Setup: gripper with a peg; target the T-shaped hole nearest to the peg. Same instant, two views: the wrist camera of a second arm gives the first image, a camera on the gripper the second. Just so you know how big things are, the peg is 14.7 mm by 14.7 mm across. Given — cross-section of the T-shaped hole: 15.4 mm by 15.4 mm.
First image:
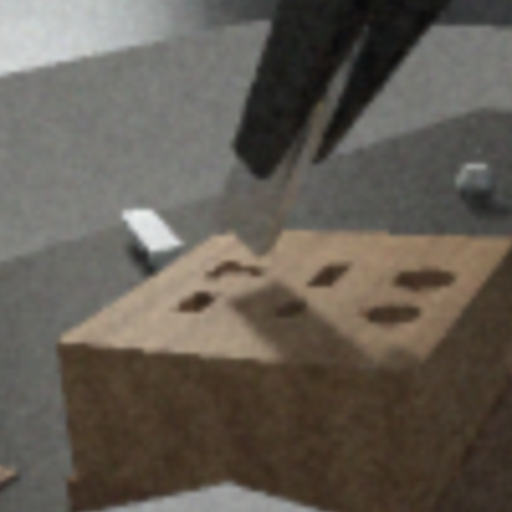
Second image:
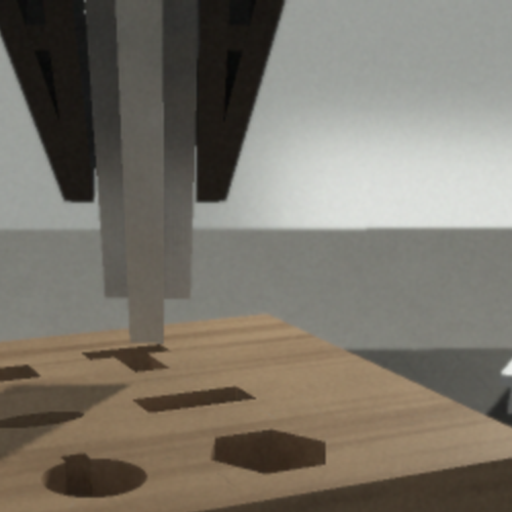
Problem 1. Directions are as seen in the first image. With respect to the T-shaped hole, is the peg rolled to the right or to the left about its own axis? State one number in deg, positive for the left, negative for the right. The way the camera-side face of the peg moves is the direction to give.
23
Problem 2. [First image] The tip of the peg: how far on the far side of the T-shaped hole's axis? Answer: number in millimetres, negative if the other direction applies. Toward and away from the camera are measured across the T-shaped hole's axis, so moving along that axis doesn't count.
0.2
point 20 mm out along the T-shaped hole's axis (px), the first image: (232, 196)
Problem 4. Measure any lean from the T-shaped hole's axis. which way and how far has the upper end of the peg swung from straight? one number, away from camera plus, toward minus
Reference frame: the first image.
-25°
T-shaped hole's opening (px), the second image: (136, 359)
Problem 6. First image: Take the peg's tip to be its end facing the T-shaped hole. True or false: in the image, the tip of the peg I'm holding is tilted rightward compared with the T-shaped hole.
False
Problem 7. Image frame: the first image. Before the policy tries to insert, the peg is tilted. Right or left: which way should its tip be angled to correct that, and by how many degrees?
Right, 21 degrees
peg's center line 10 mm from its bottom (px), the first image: (258, 208)
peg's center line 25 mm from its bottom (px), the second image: (145, 189)
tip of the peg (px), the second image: (147, 310)
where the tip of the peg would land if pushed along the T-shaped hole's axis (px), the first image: (249, 269)
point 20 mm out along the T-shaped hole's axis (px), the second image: (134, 240)
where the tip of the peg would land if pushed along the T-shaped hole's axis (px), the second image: (148, 361)
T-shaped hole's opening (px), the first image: (239, 270)
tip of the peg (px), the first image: (246, 237)
